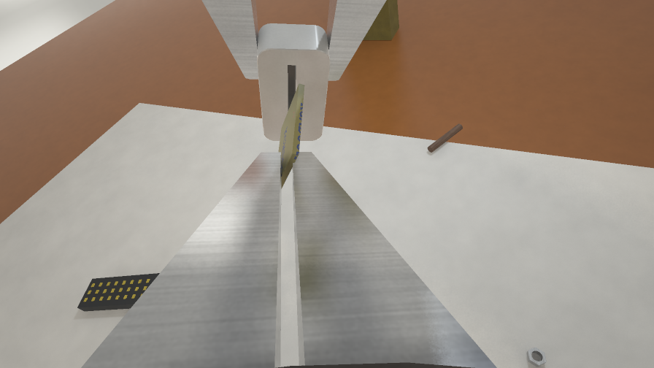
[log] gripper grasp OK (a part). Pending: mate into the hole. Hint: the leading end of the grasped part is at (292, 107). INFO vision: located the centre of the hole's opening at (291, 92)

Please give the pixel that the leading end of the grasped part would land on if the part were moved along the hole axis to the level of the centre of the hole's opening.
(291, 91)

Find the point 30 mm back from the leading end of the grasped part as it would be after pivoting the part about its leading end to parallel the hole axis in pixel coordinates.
(294, 170)

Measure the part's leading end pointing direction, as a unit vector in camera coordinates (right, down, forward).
[0.02, -0.82, 0.57]

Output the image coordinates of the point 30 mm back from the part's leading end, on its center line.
(285, 171)

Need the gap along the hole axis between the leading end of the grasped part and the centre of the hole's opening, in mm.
9.3 mm

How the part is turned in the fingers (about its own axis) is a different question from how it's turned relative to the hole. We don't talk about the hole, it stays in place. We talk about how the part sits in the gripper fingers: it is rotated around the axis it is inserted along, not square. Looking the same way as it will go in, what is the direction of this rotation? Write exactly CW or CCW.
CW

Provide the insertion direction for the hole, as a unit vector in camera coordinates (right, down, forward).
[-0.08, -0.82, 0.57]

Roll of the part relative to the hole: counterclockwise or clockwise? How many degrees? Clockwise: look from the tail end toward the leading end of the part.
clockwise, 16 degrees

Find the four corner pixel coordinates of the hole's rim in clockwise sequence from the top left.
(287, 65), (296, 65), (295, 115), (288, 115)

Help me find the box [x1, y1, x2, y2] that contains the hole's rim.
[287, 65, 296, 115]
